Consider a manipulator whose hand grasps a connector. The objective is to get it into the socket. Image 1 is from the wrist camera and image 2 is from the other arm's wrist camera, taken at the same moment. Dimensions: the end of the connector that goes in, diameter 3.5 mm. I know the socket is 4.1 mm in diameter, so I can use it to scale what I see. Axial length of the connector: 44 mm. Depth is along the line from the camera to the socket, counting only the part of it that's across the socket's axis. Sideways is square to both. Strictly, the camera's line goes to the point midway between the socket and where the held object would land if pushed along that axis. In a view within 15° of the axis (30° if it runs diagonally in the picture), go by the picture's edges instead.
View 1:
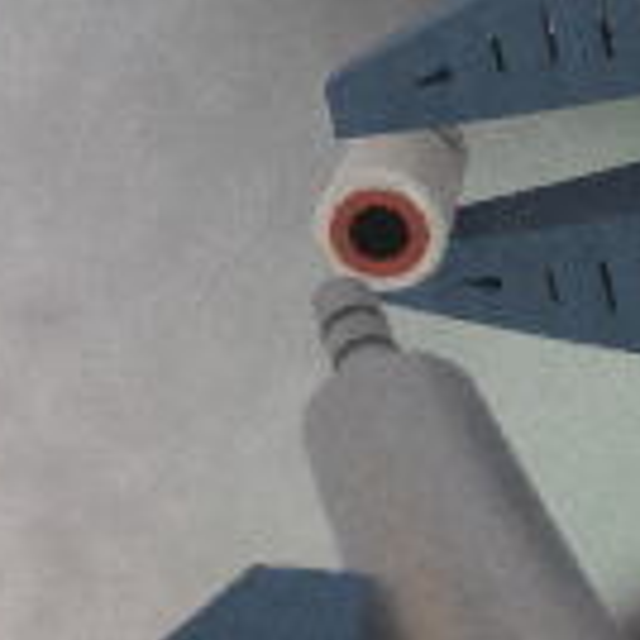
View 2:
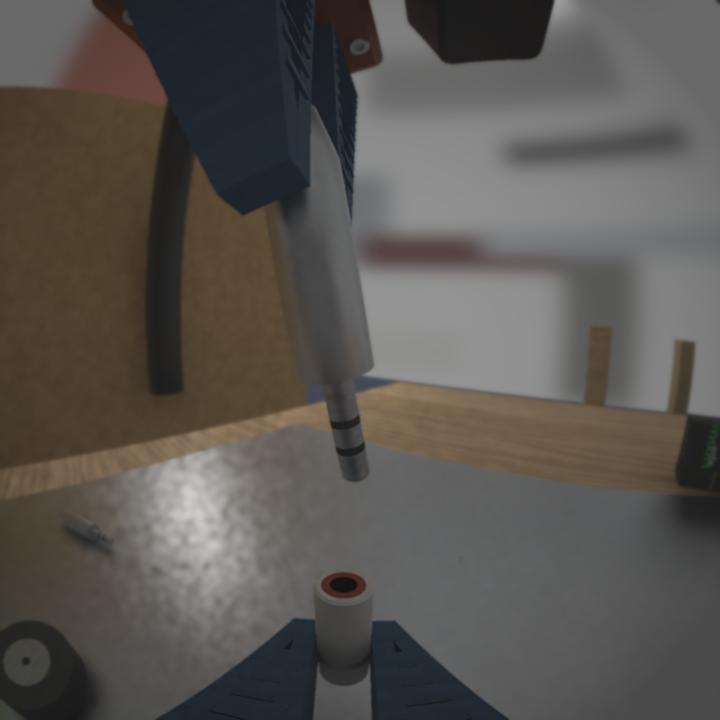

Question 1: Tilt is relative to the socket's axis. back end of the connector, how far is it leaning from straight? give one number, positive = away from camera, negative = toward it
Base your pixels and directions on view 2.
-16°

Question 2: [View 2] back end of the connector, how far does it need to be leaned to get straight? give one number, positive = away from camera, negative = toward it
+16°

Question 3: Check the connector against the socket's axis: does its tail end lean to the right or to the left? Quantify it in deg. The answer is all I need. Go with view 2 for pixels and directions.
11 degrees left

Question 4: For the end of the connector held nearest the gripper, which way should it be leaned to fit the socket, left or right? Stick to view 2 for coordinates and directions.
right

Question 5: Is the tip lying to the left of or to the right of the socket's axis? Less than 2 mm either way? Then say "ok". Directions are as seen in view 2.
ok

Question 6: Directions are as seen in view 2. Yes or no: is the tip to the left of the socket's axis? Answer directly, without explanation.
no

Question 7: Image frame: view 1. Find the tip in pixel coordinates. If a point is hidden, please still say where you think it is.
(341,298)

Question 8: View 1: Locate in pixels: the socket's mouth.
(379,233)

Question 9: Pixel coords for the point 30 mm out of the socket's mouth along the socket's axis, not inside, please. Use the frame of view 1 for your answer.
(305,409)

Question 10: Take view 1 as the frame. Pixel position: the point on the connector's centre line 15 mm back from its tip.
(399,437)

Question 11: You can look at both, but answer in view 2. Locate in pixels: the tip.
(356,476)

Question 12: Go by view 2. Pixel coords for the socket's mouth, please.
(343,584)

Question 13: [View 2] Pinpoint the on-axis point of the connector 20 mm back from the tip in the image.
(325,316)

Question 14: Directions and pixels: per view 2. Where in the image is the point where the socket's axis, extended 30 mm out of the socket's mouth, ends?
(345,379)

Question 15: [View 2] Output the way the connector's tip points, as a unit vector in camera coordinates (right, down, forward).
[0.16, 0.95, 0.25]

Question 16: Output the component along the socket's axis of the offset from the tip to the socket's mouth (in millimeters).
17.8

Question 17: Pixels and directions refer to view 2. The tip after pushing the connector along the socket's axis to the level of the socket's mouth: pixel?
(354,586)

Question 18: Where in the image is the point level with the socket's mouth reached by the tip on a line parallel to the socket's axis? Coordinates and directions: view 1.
(380,211)
